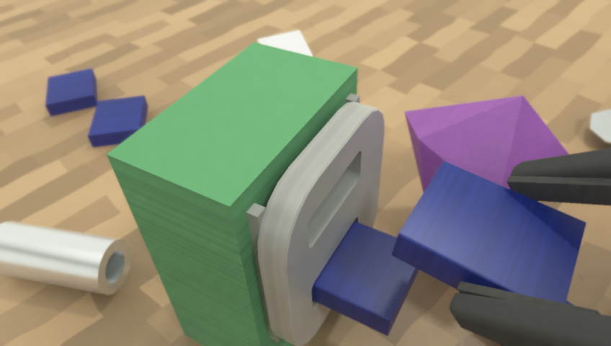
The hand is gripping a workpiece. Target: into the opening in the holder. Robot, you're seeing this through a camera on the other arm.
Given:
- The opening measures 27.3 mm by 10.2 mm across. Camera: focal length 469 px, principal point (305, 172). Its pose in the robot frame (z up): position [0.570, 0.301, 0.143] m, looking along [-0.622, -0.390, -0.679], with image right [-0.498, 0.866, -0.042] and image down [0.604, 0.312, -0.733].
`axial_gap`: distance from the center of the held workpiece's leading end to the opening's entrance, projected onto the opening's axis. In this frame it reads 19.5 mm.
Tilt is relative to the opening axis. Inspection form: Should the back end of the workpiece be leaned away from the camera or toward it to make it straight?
The back end should be leaned 3° toward the camera.

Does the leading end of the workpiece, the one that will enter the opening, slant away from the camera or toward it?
toward

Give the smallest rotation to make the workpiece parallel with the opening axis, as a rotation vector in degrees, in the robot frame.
[6, 0, 2]

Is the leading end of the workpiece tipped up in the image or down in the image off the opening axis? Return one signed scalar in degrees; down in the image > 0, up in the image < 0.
-6

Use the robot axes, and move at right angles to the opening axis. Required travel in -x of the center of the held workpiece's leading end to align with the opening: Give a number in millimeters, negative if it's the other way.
0

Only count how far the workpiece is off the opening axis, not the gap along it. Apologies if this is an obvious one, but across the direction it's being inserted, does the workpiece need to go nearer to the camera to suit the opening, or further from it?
further

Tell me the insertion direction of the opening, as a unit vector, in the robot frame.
[0.00, -1.00, 0.00]

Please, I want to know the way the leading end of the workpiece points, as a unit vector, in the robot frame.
[-0.04, -0.99, 0.11]

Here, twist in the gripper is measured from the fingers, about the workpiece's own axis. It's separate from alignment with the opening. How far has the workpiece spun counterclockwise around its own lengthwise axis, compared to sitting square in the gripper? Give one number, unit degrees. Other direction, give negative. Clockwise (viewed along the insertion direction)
-11
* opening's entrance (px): (336, 197)
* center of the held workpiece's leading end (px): (418, 205)
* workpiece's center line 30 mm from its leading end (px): (565, 275)
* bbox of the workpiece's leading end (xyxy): [390, 159, 444, 256]
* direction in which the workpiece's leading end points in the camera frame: [-0.84, -0.42, 0.34]
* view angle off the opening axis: 72°
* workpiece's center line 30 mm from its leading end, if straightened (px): (573, 260)
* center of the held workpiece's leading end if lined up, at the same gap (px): (415, 226)
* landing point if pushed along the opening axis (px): (336, 176)
